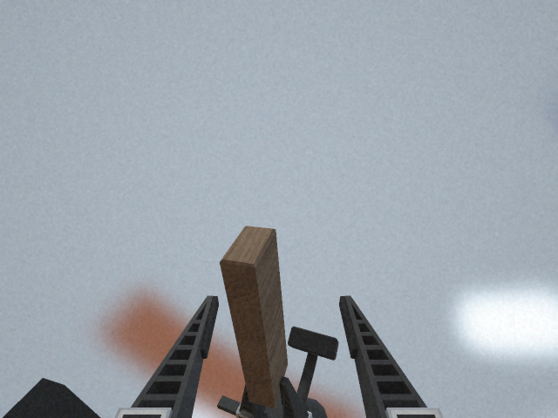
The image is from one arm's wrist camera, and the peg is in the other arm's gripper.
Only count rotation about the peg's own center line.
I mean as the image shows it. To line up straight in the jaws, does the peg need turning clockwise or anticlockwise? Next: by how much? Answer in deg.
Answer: Clockwise, 5°
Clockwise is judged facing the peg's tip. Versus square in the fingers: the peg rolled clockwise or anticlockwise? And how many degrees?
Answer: Anticlockwise, 5°
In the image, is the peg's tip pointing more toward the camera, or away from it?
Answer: Toward
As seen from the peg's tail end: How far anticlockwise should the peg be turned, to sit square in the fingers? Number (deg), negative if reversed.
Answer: 5
